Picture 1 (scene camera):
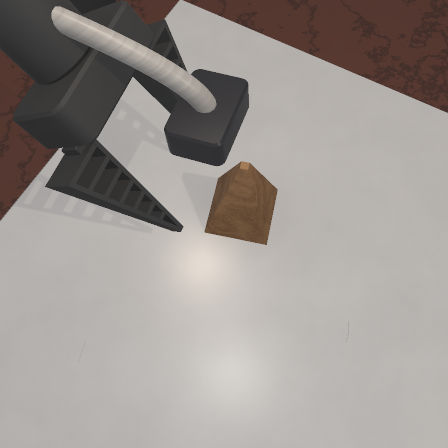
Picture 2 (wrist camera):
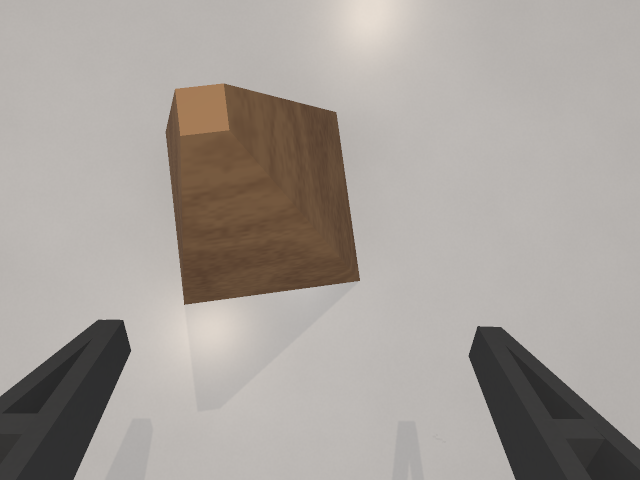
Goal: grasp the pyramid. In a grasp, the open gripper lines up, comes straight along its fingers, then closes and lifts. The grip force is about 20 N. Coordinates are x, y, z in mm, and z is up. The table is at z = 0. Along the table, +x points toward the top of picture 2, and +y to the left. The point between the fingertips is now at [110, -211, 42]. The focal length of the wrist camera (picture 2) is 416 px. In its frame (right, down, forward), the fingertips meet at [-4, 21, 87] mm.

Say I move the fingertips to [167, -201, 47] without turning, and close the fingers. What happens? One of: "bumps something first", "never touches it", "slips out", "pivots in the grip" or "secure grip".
slips out
